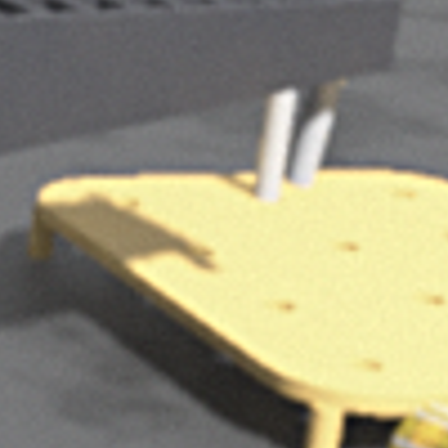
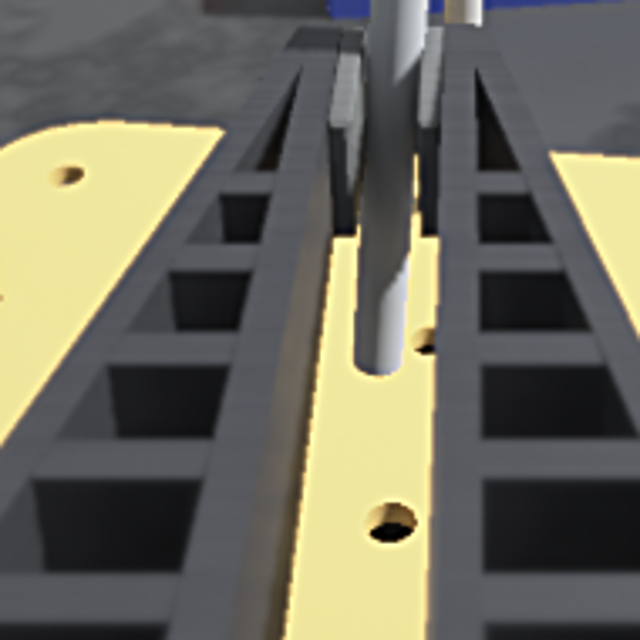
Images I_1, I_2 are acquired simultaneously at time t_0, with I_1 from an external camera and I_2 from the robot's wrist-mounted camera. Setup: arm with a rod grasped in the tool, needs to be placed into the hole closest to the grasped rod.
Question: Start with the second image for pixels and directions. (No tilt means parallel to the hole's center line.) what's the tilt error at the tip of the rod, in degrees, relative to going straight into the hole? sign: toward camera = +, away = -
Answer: +5°

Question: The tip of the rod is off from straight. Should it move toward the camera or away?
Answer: away

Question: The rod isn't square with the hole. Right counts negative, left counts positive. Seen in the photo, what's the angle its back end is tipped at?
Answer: -5°

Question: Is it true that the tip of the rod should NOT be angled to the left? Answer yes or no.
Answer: yes

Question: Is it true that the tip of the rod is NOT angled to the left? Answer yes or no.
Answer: no

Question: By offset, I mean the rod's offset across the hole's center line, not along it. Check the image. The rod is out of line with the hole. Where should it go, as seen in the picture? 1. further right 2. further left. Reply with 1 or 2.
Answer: 1

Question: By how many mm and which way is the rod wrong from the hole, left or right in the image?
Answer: 1 mm left

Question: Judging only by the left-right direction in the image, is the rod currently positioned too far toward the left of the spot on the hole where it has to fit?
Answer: Yes
